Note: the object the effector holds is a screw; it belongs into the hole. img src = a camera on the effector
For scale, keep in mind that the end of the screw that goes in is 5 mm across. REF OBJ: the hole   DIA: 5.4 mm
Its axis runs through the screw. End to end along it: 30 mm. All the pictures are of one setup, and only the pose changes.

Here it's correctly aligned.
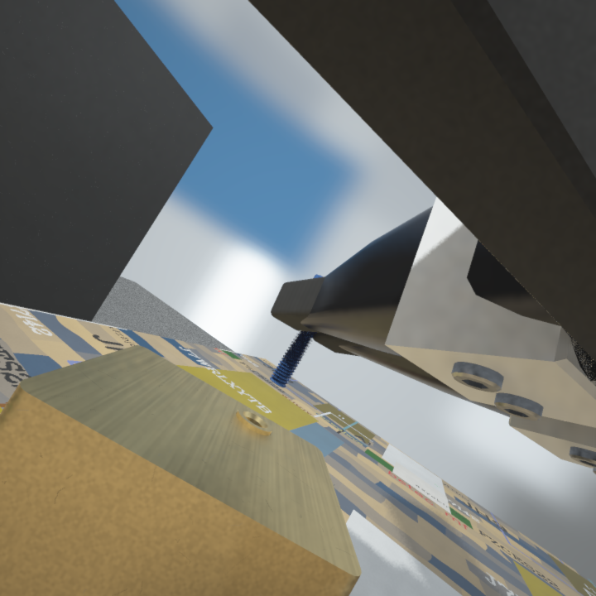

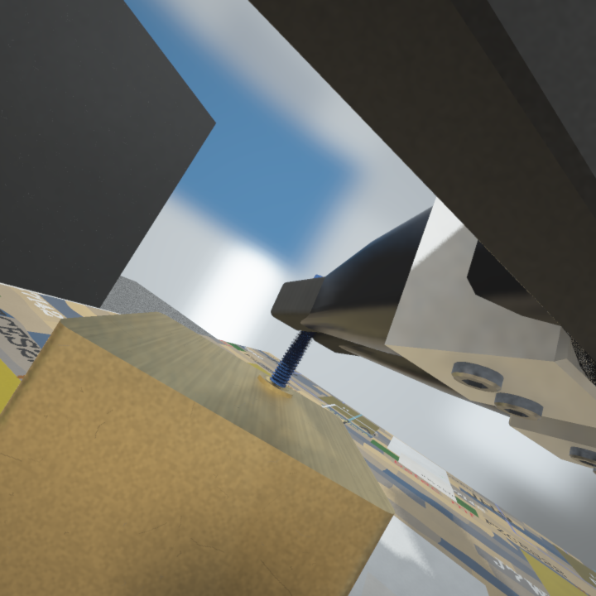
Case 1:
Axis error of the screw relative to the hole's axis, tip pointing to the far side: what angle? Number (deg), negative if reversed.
0

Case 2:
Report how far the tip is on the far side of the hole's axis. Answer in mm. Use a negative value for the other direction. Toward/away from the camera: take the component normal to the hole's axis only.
-0.1

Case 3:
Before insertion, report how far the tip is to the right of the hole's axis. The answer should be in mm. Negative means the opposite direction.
0.1

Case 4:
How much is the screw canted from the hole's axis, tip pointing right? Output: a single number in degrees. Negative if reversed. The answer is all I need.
0

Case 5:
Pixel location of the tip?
[277, 383]

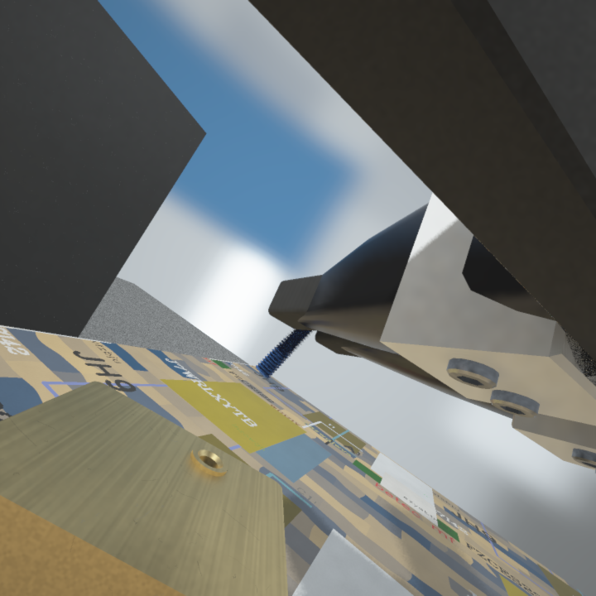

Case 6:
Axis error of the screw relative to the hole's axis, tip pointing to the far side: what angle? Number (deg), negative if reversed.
0

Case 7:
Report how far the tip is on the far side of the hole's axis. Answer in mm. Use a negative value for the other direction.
0.1

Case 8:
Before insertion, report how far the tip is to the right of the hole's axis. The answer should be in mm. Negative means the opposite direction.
-0.1

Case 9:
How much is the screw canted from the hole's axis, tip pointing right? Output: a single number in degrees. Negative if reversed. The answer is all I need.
-14

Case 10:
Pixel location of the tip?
[261, 372]

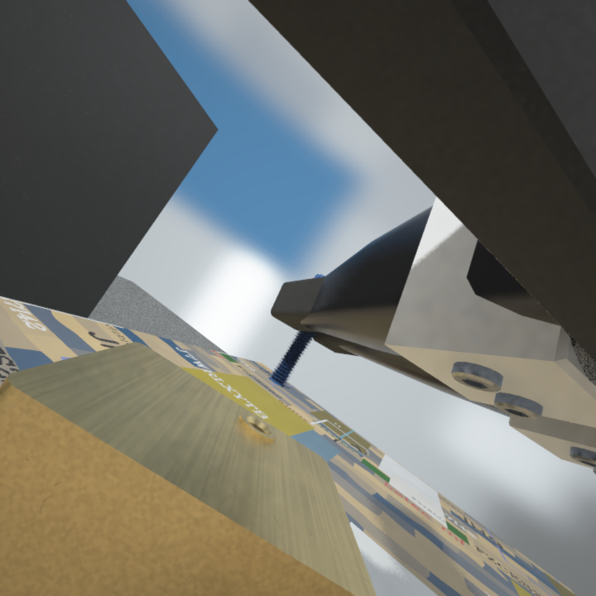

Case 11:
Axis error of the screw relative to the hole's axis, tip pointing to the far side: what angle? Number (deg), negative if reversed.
-4

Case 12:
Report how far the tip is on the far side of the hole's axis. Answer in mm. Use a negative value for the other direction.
3.4

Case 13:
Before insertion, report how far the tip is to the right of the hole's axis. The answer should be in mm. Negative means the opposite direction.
-2.2

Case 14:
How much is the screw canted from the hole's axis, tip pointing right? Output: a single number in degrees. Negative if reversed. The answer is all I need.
1

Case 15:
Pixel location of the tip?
[275, 382]

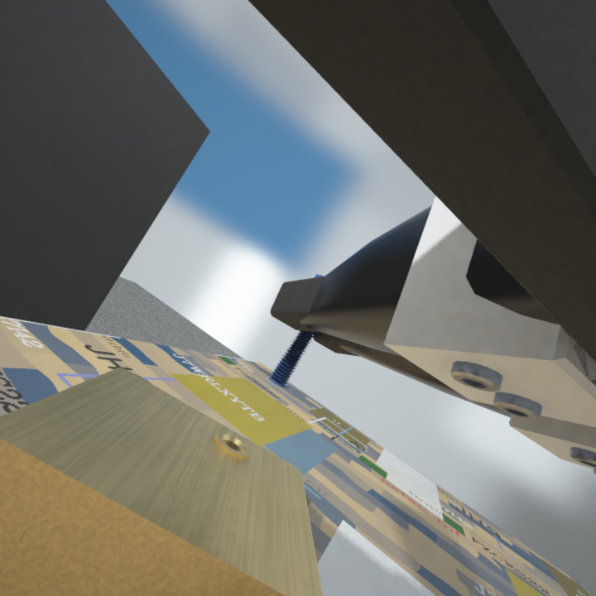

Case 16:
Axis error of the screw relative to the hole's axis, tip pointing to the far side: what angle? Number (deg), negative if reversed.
-2

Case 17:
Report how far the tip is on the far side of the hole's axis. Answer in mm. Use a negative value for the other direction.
-2.3

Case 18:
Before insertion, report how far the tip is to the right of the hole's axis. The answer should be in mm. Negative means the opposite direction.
1.5

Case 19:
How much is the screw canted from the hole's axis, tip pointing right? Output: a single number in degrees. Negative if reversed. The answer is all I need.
-1

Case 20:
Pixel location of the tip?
[276, 383]

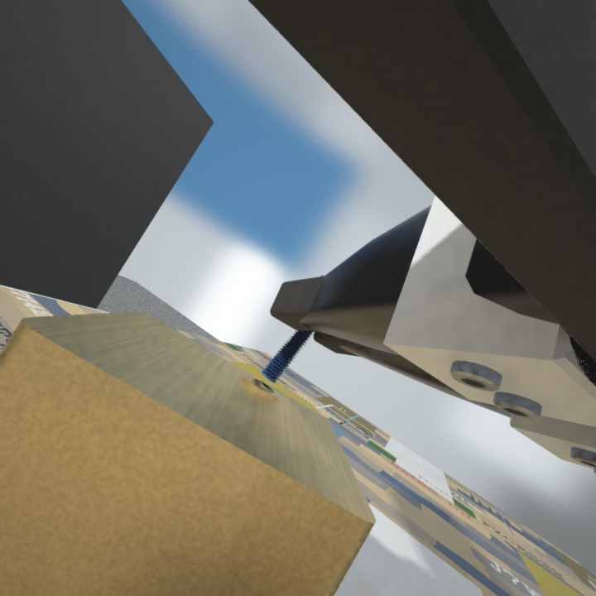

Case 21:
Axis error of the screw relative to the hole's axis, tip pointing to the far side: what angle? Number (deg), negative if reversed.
-1

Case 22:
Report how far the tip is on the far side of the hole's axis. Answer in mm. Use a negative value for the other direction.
2.3

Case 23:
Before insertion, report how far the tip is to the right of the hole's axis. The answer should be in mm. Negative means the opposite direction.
0.3

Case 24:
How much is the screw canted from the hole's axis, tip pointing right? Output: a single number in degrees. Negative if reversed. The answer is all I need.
-8

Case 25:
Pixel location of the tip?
[268, 377]

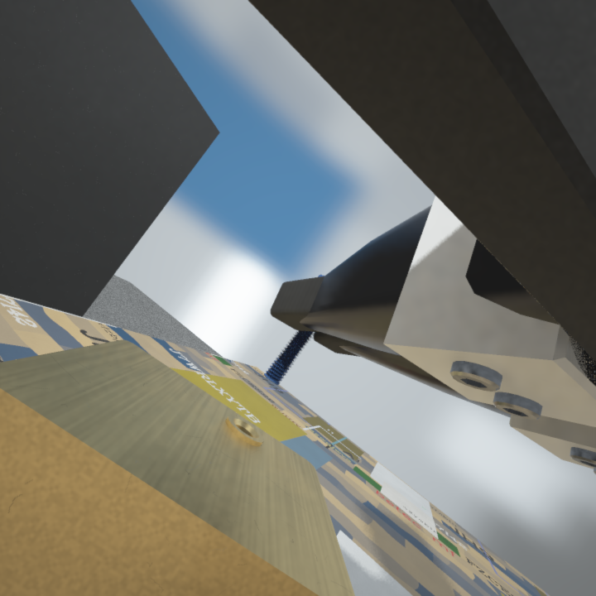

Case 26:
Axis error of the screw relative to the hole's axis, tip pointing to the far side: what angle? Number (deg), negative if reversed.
-1

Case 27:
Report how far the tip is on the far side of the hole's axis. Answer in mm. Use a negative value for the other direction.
5.8

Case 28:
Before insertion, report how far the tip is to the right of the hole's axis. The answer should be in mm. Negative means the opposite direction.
-1.7

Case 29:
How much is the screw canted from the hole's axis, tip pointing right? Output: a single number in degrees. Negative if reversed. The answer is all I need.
-2

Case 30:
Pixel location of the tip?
[271, 379]

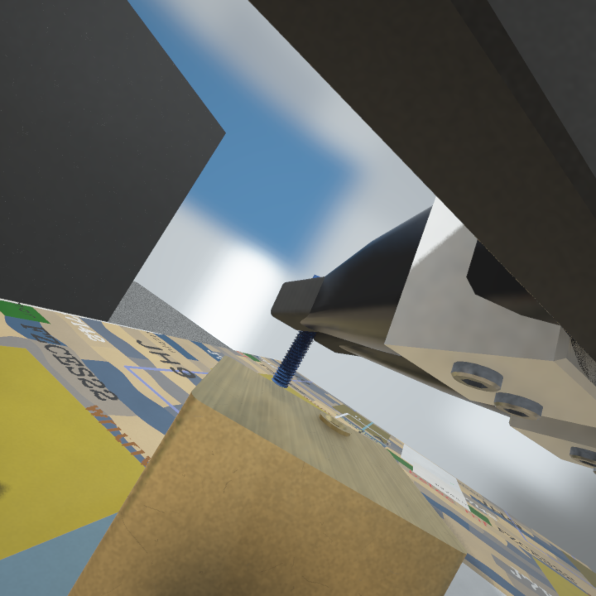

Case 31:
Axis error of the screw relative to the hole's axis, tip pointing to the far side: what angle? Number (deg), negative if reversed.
4

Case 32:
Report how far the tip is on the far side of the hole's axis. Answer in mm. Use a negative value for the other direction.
-13.3

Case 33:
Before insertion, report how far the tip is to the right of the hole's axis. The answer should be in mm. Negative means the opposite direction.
-18.6

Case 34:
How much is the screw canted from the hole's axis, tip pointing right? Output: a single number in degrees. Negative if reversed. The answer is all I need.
1

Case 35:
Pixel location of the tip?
[279, 383]
